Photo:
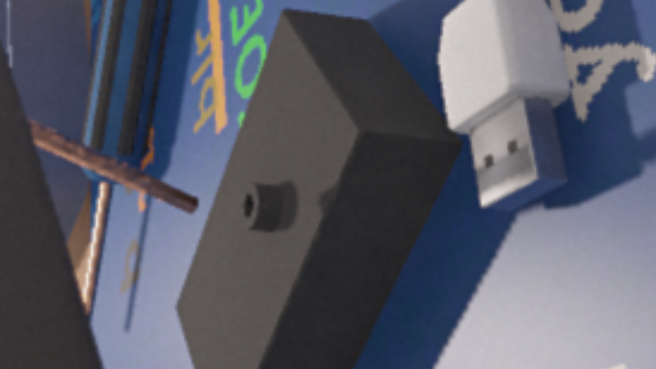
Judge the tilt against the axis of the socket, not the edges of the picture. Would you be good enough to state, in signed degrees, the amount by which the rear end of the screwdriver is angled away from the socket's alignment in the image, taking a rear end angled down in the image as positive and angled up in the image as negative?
-17°
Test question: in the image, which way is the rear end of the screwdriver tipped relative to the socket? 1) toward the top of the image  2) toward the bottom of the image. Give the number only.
1
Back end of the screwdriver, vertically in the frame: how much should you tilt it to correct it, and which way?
17°, down
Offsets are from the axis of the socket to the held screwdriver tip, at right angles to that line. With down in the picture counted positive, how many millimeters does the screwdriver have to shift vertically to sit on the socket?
-1 mm
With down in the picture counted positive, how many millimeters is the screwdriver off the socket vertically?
1 mm
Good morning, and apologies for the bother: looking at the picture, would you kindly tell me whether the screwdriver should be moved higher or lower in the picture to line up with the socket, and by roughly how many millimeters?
Higher, by 1 mm
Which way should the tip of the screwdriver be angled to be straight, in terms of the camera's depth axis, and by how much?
Toward the camera, 8°
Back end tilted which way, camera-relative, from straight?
Toward the camera.
